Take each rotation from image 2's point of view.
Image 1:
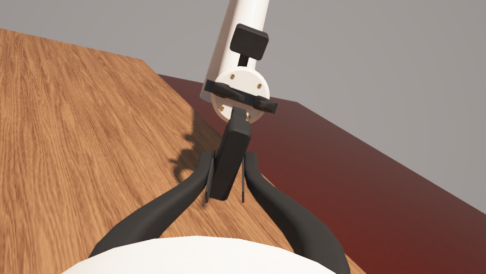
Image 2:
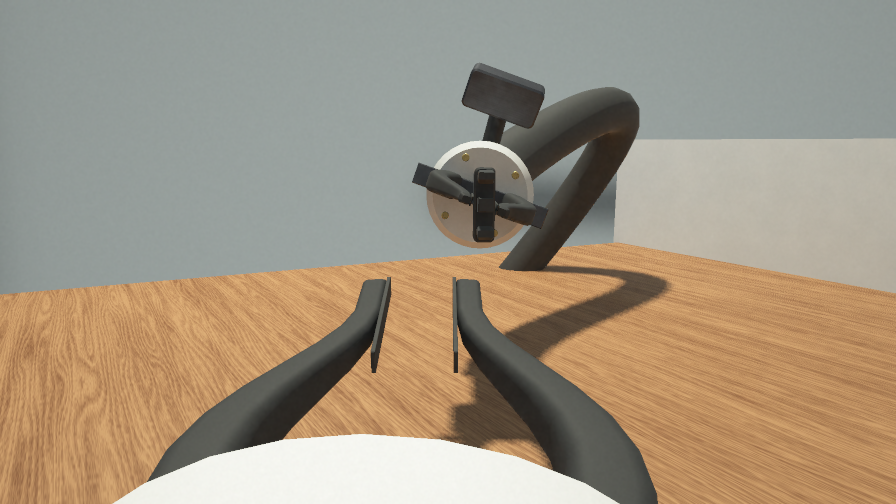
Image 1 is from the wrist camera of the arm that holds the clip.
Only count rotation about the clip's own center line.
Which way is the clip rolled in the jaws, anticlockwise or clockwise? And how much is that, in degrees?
19° anticlockwise
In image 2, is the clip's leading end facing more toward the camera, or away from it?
toward
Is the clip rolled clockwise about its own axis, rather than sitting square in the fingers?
no
